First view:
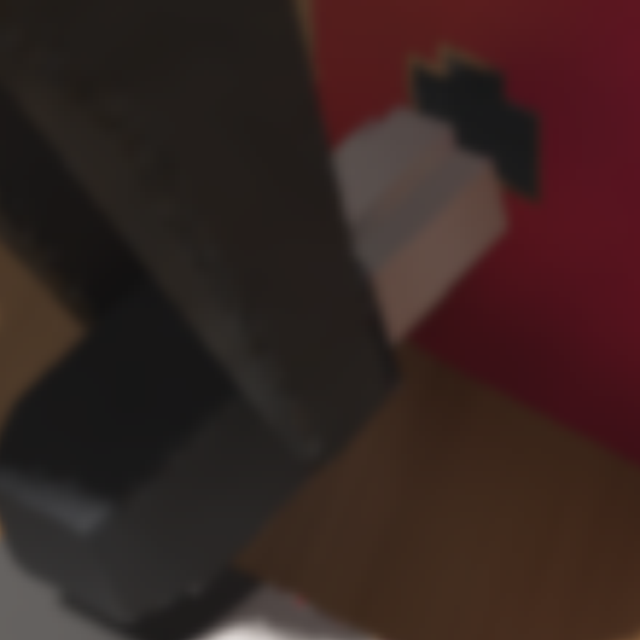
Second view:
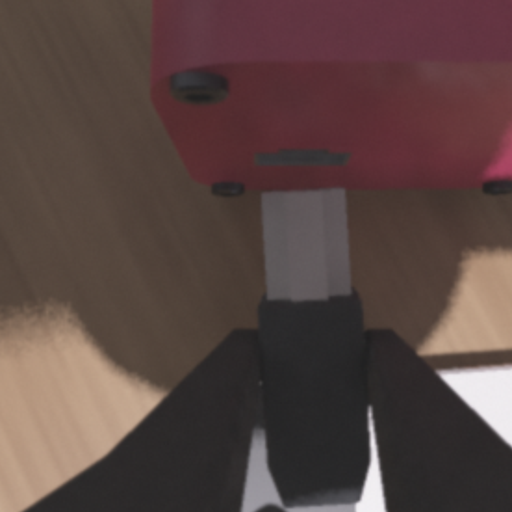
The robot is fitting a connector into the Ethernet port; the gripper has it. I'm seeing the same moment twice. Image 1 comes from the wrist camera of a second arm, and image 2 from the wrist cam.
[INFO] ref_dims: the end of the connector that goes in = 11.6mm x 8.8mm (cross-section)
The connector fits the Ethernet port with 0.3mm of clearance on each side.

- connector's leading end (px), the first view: (441, 170)
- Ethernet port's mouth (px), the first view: (474, 129)
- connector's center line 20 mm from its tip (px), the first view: (271, 336)
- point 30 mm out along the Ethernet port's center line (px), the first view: (186, 309)
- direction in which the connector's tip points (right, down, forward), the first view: [0.56, -0.64, 0.52]
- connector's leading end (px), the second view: (303, 189)
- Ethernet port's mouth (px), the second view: (301, 159)
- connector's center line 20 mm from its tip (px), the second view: (311, 330)
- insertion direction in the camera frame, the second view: [-0.02, -0.98, 0.19]
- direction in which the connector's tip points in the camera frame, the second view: [-0.06, -1.00, -0.01]
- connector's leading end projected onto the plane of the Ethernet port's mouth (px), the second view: (302, 161)
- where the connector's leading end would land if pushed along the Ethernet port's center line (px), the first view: (476, 148)

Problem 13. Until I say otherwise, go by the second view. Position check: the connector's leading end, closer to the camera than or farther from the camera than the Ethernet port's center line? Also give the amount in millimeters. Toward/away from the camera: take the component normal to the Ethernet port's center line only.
2 mm farther

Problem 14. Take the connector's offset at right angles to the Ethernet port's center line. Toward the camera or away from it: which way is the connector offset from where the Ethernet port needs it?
Away

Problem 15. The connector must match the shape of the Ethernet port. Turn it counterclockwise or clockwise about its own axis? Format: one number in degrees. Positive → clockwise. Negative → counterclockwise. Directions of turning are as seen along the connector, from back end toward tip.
3.6

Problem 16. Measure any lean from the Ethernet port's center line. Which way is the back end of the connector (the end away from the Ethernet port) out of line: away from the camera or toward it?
Away from the camera

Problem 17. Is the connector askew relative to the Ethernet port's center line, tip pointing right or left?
left

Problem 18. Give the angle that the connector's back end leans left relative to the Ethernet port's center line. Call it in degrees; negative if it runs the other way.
-2.6

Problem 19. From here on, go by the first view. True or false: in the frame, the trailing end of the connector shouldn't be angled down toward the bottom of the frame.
True

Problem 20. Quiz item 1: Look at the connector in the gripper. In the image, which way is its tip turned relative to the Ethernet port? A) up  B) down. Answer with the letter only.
A

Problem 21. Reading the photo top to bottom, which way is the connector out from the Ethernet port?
Toward the bottom

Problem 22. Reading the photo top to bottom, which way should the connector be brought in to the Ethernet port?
Toward the top
